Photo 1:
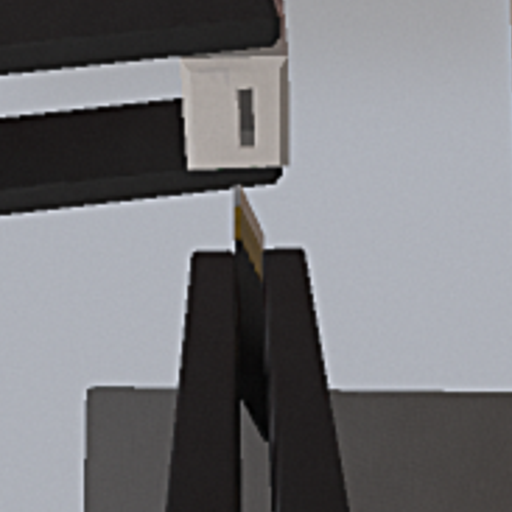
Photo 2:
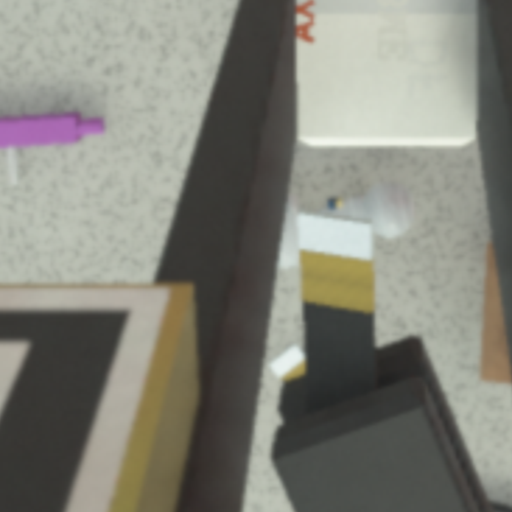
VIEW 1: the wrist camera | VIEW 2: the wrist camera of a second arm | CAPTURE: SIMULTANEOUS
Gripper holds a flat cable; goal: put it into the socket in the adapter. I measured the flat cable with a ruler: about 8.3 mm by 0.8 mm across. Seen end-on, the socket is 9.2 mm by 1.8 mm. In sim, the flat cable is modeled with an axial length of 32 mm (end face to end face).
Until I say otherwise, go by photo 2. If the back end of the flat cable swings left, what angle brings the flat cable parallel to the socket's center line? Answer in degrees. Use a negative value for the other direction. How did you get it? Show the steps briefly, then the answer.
Leading end at (335, 217)
20 mm back along its center line: (340, 389)
If it were straight, that would be at (336, 388)
The difference has a component of 4.7 px right
At about 9.11 px/mm, that's 4.7 / 9.11 = 0.5 mm
Its back end leans asin(0.5 / 20) = 1° that way, so its leading end points left
Answer: +1
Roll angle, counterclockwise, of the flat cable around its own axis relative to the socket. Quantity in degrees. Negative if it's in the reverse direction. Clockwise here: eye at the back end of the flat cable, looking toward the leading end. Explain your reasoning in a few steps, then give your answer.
Across its leading end, its midline runs from (299, 211) to (371, 222)
Matched to the socket, that would run from (296, 218) to (373, 216)
So it's rolled about 19° counterclockwise
Answer: +19
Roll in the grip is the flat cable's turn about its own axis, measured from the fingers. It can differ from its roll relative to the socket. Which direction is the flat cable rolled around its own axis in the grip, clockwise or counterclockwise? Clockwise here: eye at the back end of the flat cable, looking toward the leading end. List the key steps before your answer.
Across its leading end, its midline runs from (299, 211) to (371, 222)
Square in the fingers, that would run from (296, 218) to (373, 216)
So it's rolled about 19° counterclockwise
Answer: Counterclockwise
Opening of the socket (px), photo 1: (247, 119)
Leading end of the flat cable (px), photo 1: (249, 210)
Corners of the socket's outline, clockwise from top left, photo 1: (239, 90), (253, 89), (254, 148), (241, 148)
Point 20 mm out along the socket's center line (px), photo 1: (251, 222)
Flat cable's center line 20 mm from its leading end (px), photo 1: (251, 327)
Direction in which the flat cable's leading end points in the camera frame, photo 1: [0.02, -0.57, 0.82]
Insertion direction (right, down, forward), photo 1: [0.00, -0.59, 0.81]
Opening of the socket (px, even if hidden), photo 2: (387, 116)
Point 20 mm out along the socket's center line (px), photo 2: (387, 292)
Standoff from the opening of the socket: 11.3 mm
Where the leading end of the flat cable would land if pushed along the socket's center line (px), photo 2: (334, 117)
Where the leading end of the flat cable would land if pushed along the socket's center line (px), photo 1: (247, 154)
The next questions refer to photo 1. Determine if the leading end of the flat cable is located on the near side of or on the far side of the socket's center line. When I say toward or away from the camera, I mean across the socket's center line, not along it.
Far side
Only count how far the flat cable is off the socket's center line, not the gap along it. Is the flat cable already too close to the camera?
No
